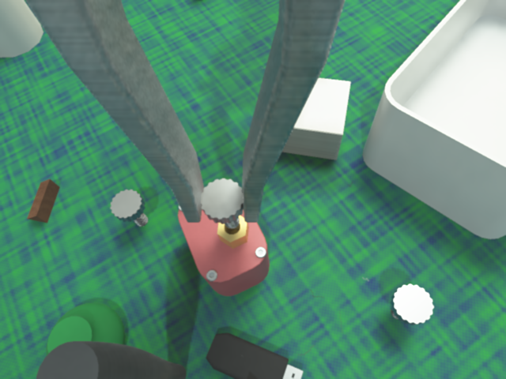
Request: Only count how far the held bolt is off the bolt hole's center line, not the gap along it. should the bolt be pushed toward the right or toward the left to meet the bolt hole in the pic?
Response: toward the left
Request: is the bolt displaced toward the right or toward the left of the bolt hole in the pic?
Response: toward the right
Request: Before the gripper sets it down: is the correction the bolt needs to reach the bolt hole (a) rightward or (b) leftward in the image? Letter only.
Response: b
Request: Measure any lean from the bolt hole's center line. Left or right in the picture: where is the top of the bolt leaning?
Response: Left
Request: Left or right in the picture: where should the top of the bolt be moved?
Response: Right
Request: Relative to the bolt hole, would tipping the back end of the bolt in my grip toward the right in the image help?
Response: Yes
